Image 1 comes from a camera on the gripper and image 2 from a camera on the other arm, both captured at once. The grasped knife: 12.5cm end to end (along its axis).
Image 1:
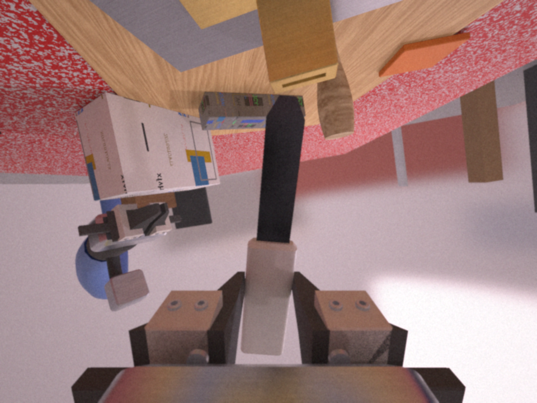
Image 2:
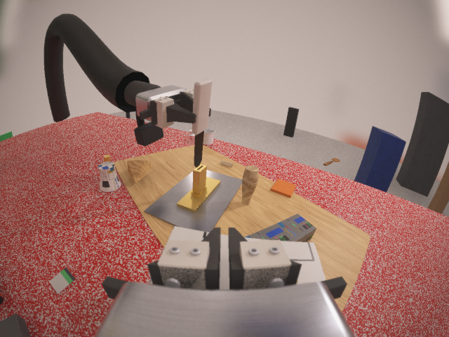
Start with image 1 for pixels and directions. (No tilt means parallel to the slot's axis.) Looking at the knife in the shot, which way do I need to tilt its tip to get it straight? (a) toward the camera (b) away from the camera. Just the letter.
b
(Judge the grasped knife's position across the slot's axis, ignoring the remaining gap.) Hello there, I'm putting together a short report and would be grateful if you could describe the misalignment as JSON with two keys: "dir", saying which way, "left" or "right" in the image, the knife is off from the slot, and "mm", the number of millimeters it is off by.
{"dir": "left", "mm": 6.5}
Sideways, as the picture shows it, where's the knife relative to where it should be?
Too far left
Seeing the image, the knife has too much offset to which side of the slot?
The left
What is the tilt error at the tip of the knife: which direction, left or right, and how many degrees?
Right, 16°
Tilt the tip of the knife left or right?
Left
